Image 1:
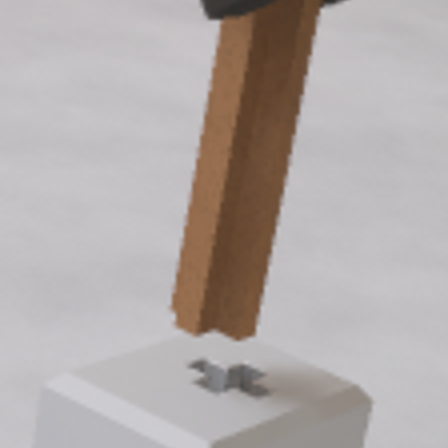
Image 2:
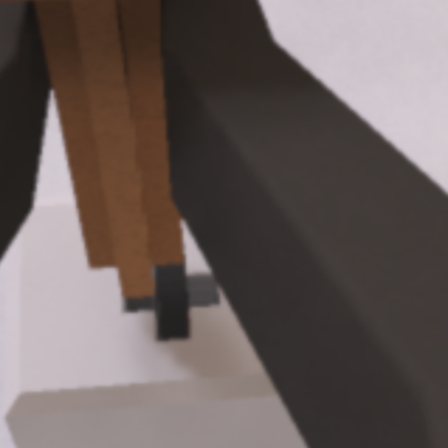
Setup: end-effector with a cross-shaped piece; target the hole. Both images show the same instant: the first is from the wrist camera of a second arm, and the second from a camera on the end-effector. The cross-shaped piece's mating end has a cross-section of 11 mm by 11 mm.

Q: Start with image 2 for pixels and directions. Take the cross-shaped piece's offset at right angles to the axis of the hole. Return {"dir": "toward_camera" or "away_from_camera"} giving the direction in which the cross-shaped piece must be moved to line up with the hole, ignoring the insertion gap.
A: {"dir": "toward_camera"}
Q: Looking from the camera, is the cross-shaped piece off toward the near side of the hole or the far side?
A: Far side
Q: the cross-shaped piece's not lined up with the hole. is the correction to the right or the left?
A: to the right
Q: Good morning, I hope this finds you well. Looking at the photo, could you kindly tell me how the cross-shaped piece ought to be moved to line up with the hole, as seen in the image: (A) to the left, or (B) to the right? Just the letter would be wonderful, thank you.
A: B
